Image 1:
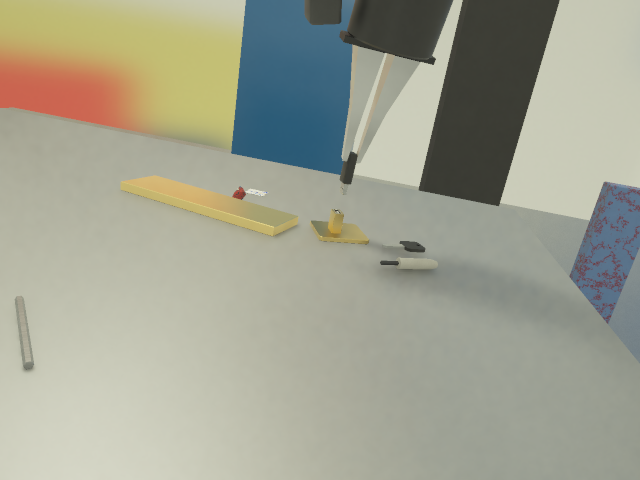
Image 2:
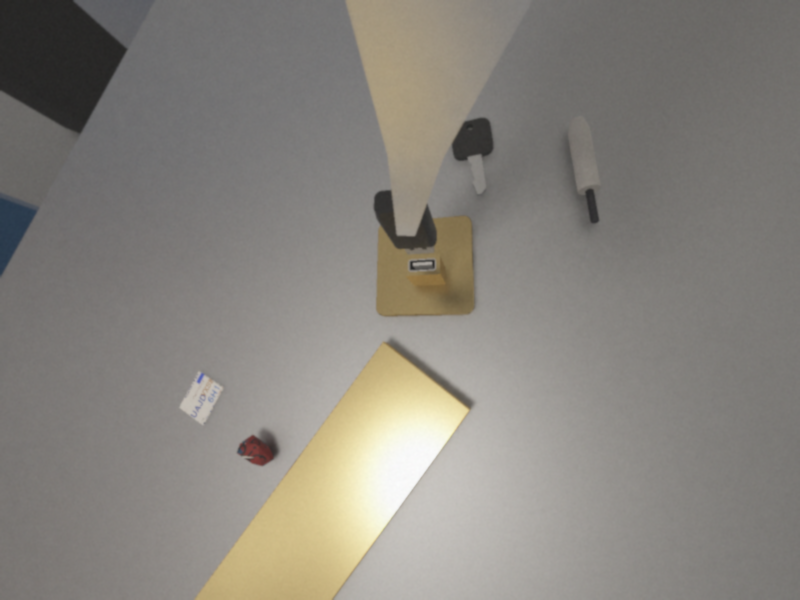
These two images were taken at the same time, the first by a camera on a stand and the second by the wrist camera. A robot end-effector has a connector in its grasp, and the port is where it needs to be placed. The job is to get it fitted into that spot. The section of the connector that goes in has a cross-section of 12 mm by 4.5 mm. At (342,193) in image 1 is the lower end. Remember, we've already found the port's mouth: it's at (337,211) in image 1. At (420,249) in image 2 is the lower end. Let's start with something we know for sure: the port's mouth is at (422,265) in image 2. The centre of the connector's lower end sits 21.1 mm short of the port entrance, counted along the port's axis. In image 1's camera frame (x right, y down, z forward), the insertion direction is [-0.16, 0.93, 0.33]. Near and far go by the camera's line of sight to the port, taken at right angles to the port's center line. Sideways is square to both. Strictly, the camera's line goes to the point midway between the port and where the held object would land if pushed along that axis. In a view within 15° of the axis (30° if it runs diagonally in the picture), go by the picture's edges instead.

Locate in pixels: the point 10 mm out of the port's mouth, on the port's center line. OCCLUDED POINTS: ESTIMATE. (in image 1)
(339,202)

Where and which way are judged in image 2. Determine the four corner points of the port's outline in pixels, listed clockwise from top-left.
(409,260), (434,259), (434,269), (409,270)

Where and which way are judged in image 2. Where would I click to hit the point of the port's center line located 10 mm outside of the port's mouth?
(418,259)

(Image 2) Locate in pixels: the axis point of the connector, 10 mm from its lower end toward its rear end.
(416,240)

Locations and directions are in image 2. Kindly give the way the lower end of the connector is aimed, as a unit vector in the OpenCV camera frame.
[0.26, 0.26, 0.93]

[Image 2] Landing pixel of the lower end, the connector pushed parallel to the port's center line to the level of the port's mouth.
(428,263)

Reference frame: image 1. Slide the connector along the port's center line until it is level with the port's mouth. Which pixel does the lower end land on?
(339,212)

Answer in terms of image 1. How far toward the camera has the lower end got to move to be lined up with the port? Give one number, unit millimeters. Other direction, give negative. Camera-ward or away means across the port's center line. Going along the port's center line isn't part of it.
-3.0

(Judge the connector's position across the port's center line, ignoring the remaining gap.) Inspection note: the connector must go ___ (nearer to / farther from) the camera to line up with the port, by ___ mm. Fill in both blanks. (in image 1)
Farther from, 3.0 mm

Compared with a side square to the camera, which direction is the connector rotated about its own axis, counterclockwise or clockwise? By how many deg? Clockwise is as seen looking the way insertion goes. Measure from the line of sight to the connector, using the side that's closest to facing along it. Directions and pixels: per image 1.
Hard to tell from this view: somewhere between 8° counterclockwise and 48° counterclockwise. A closer look or another angle would help.

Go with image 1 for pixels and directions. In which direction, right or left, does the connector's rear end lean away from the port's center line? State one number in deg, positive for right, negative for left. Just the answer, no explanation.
+3

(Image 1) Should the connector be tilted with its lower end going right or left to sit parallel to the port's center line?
Right

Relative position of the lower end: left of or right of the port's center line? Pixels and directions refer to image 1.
Right

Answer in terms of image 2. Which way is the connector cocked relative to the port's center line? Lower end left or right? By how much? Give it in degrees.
Left, 1°
